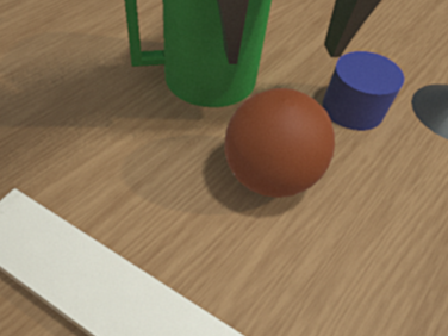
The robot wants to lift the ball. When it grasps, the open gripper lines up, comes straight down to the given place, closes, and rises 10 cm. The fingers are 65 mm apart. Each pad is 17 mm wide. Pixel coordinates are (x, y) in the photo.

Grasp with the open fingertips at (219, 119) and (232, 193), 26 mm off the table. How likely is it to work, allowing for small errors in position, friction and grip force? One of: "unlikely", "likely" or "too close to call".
unlikely
